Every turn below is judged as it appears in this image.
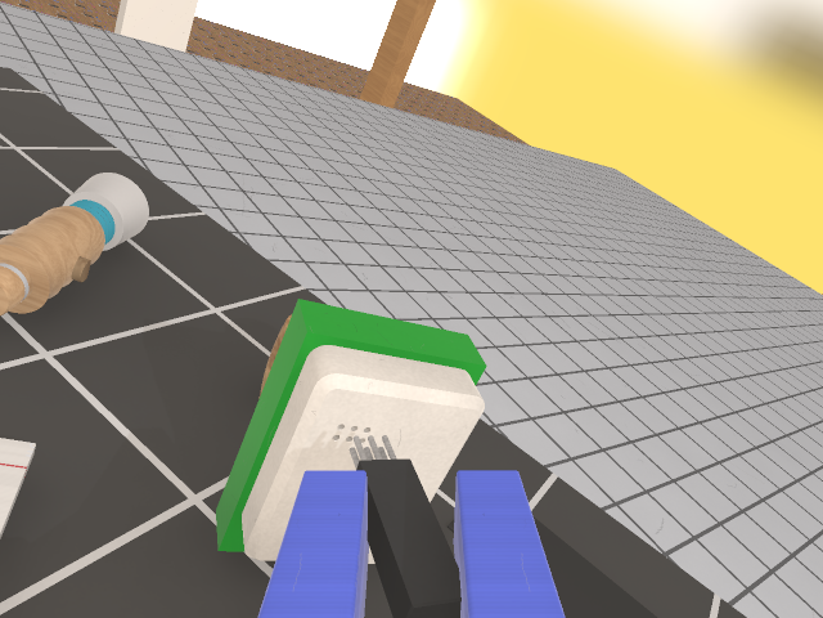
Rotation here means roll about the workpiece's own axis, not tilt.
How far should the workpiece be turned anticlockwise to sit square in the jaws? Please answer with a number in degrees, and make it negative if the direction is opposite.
18
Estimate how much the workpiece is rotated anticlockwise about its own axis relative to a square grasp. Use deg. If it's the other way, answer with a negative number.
-18
